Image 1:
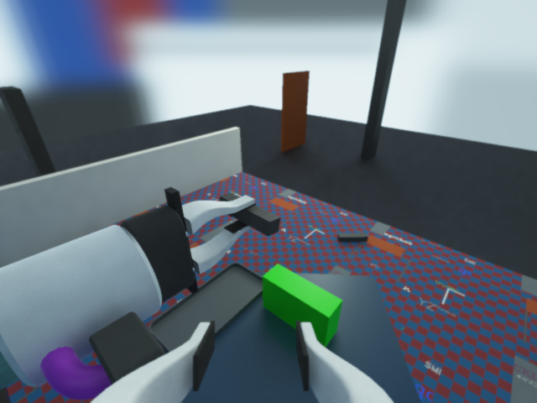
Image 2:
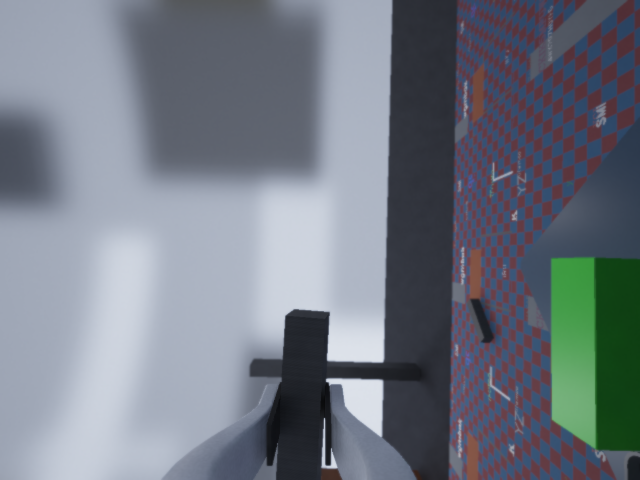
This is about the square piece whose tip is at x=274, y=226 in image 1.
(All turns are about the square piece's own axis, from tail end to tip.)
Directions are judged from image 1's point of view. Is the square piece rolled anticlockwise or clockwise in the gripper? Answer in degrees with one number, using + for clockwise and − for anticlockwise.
8.0
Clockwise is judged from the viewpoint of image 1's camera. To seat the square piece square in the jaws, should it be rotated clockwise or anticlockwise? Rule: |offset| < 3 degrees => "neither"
Anticlockwise
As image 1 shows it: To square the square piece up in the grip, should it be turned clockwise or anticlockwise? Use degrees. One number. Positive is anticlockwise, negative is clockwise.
8.0
